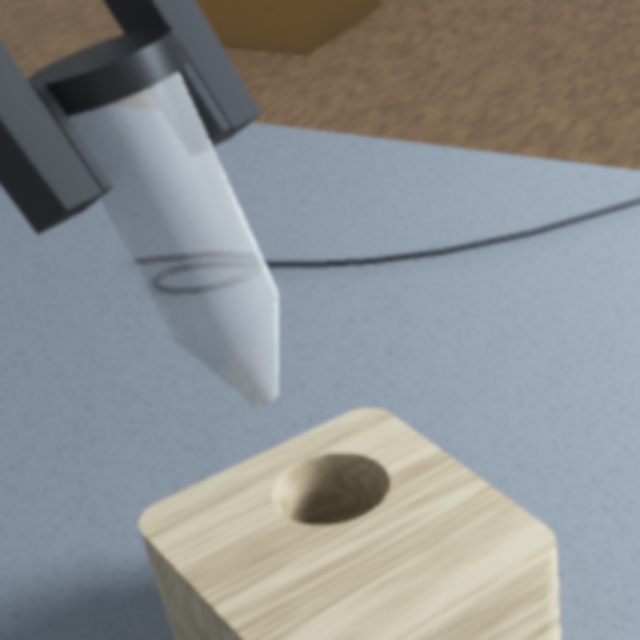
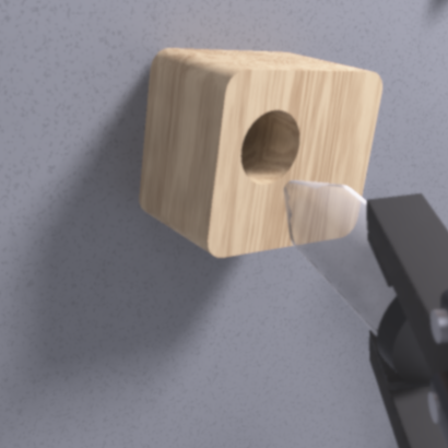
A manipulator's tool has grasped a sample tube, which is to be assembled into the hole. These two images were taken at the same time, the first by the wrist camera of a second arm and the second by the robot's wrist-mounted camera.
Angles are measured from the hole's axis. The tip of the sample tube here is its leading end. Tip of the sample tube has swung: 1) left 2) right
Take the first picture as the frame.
2
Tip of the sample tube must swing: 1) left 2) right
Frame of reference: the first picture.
1
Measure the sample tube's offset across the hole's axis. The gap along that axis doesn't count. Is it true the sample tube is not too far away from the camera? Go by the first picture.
No
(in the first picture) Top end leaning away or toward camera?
away
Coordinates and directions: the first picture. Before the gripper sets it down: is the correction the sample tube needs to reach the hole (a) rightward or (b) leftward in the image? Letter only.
a
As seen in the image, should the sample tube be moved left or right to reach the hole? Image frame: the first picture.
Right
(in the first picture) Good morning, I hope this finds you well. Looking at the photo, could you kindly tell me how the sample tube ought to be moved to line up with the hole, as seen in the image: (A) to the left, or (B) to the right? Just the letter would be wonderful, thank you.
B
